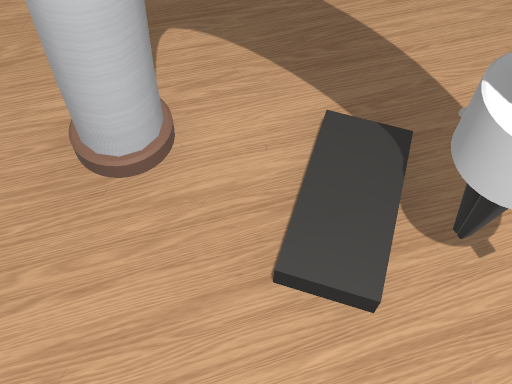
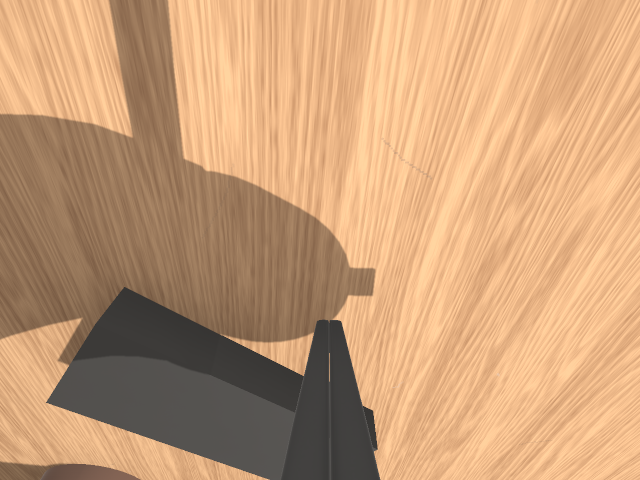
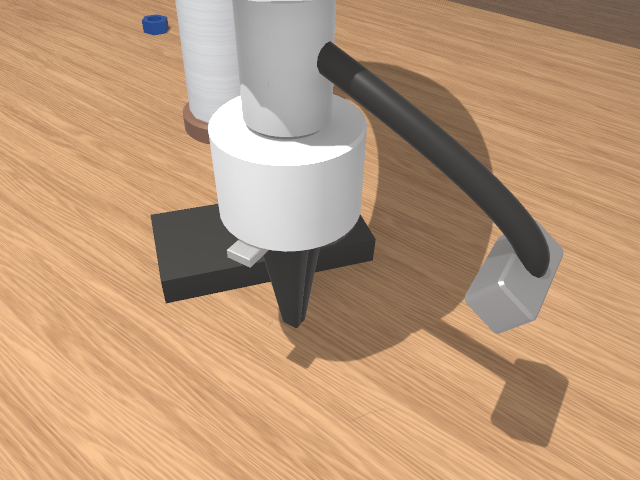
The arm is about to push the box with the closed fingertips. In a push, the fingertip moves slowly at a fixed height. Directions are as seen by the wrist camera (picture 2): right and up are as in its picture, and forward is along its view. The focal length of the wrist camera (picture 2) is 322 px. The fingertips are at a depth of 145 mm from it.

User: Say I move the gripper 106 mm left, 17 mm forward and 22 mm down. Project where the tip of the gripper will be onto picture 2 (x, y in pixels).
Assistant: [118, 361]

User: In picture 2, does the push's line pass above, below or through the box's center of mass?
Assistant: Above it

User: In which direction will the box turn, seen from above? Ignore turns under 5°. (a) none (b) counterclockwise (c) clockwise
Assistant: b

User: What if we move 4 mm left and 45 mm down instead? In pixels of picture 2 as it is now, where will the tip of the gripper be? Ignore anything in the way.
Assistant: [320, 426]

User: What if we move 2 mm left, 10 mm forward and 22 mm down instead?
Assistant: [323, 366]
